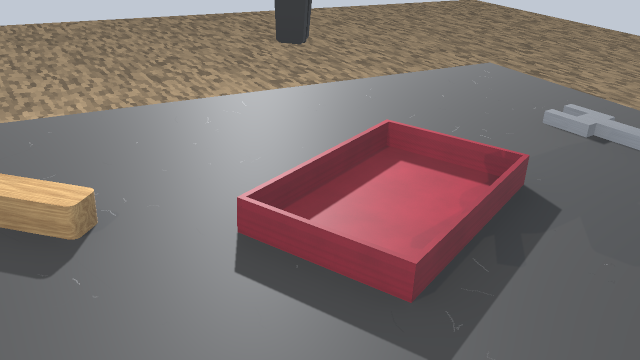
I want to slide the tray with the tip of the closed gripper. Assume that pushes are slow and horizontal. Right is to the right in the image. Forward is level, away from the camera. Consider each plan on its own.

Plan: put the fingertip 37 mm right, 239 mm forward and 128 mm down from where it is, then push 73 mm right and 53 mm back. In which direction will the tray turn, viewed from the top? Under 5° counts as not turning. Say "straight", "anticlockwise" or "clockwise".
clockwise

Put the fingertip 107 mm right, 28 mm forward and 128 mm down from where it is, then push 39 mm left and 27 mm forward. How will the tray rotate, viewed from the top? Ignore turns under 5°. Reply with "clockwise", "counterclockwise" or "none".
clockwise

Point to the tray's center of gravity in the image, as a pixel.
(395, 197)
